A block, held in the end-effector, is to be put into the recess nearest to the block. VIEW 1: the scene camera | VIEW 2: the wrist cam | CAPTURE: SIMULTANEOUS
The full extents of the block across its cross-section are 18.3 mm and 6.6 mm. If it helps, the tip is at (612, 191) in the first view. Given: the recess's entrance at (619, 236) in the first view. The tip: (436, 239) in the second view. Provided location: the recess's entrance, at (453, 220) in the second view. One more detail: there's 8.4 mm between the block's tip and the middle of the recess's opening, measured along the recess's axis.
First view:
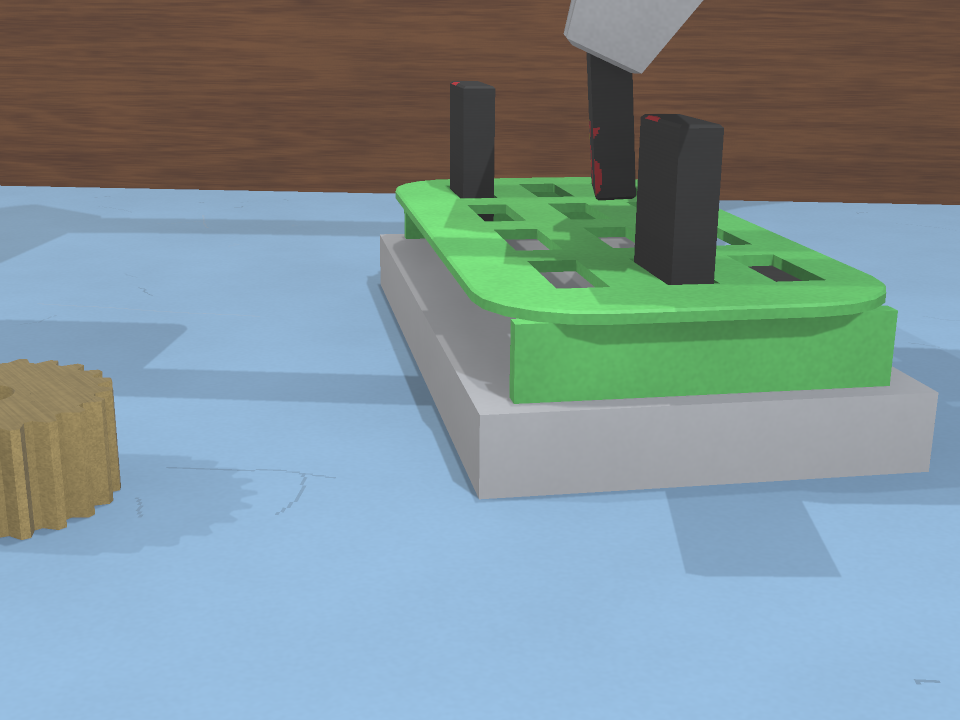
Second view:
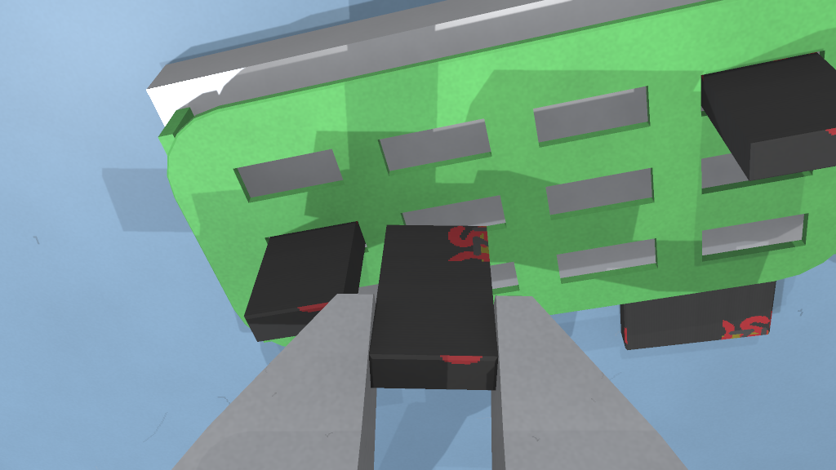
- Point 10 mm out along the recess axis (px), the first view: (622, 179)
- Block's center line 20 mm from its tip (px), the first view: (608, 71)
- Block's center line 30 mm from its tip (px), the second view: (433, 347)
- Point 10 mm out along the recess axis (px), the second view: (454, 252)
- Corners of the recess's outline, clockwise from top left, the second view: (400, 213), (500, 195), (506, 228), (410, 244)
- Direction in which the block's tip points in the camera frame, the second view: [0.03, -0.54, 0.84]
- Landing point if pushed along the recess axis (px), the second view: (436, 213)
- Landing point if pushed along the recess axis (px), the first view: (610, 240)

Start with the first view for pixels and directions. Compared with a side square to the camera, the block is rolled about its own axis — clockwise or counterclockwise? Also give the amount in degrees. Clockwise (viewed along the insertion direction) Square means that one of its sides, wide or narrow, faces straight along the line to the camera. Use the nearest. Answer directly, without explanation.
Counterclockwise, 3°

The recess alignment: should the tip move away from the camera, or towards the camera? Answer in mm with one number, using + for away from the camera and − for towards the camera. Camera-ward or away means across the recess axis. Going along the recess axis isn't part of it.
3.4

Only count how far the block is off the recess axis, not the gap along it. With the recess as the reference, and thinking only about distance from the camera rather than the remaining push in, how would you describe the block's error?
Closer to the camera than the target

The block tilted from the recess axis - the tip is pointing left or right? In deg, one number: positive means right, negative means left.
4

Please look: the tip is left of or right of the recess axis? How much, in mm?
Left, 1.5 mm

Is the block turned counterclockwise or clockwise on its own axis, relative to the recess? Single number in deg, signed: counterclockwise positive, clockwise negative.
-13

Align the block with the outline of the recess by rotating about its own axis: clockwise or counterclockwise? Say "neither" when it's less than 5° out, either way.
Counterclockwise

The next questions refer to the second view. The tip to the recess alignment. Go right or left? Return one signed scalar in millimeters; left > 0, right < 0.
-3.3

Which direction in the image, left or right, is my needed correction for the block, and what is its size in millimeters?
Right, 3.3 mm
